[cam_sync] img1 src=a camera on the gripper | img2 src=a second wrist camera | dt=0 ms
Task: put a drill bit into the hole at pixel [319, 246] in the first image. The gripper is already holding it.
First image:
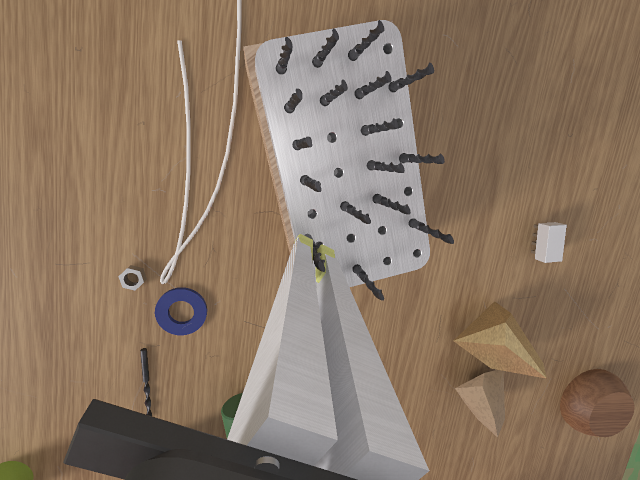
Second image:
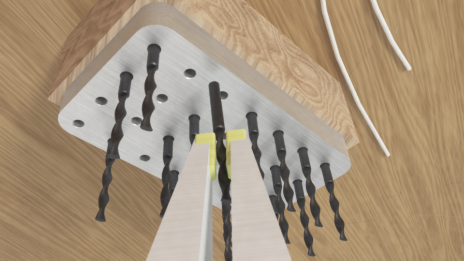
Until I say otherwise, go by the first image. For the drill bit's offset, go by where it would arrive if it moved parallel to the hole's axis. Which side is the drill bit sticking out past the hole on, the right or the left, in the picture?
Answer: left

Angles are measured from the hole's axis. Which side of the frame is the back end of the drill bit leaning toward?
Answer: Left

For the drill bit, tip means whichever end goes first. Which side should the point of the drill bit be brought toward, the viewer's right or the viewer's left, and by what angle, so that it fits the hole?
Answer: The viewer's left, 2°

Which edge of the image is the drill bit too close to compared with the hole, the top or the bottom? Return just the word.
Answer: top

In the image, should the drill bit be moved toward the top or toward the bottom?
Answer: Bottom
